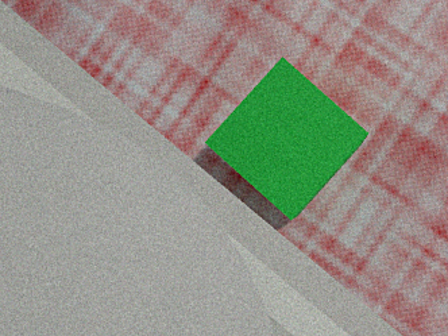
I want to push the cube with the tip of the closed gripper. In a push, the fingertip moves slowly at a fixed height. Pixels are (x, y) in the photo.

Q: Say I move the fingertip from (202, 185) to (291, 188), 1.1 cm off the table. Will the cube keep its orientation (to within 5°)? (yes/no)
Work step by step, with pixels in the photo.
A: In the photo, it goes mostly right.
The center of mass is at (290, 144).
The push's line passes below the center of mass.
Pushing right, below the center of mass, turns it counterclockwise.
Answer: no
